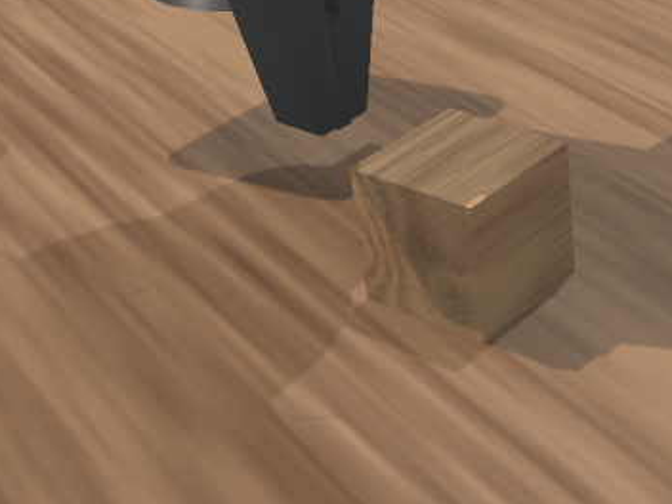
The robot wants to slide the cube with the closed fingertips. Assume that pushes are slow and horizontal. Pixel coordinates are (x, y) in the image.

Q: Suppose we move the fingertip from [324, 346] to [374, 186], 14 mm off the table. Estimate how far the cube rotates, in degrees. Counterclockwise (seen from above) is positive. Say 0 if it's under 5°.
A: -48
